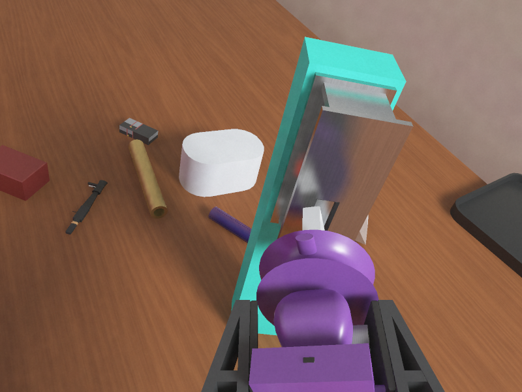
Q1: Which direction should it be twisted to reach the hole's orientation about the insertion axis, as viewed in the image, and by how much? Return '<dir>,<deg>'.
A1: clockwise,25
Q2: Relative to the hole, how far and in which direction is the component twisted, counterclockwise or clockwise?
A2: It's twisted 25° counterclockwise.
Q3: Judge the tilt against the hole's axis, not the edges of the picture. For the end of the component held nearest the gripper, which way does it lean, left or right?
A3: left
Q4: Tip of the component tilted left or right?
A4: Right
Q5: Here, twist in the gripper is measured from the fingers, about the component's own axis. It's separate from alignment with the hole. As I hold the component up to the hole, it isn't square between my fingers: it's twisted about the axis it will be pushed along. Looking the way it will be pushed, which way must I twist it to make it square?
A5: Clockwise
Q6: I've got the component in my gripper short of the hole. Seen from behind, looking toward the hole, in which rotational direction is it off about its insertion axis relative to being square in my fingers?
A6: Counter-clockwise
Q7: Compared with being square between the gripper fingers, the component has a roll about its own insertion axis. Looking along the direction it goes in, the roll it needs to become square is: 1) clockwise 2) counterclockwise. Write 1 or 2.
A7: 1
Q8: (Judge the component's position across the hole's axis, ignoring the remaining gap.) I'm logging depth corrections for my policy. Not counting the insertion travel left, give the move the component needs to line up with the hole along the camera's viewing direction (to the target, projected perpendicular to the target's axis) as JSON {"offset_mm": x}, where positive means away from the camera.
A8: {"offset_mm": 2.5}
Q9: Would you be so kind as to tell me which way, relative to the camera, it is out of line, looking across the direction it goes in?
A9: Toward the camera
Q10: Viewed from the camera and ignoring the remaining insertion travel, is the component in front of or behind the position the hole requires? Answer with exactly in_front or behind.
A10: in_front
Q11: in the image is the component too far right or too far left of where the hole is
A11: too far left
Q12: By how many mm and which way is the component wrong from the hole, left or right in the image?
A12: 1.0 mm left
